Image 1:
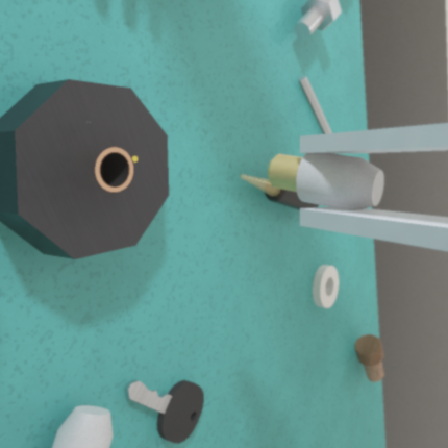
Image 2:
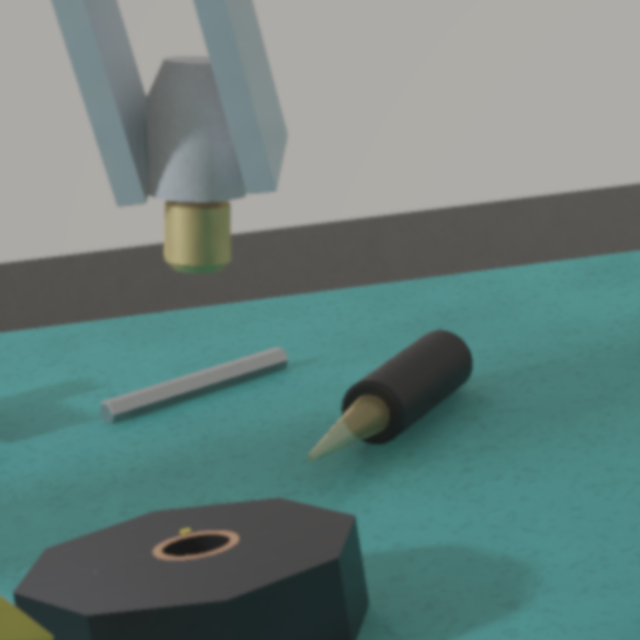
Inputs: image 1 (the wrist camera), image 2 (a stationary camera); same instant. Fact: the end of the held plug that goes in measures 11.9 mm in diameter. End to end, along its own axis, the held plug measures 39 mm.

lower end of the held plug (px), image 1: (273, 170)
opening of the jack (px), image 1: (115, 169)
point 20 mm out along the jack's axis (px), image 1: (156, 169)
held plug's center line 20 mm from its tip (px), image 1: (324, 178)
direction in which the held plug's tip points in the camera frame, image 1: [-0.88, -0.14, 0.45]
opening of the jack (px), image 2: (196, 545)
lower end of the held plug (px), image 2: (198, 268)
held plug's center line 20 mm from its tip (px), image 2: (197, 161)
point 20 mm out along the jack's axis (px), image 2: (177, 438)
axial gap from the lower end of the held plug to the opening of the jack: 43.3 mm
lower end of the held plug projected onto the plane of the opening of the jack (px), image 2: (235, 489)
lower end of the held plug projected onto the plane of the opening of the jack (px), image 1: (183, 169)
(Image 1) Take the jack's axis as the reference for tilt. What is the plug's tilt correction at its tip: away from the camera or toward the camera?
The tip needs 3° away from the camera.
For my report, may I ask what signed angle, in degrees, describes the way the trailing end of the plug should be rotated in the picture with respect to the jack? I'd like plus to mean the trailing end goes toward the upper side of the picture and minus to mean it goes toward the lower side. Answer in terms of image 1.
+8°
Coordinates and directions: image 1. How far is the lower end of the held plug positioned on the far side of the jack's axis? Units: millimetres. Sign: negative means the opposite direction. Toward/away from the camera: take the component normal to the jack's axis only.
32.3
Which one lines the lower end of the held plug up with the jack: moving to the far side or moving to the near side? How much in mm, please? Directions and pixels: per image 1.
32.3 mm to the near side
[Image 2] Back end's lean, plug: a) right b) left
a
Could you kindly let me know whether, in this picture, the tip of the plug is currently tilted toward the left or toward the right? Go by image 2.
The tip is tilted toward the left.
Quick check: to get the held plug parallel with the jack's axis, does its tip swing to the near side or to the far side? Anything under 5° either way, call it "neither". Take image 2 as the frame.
neither
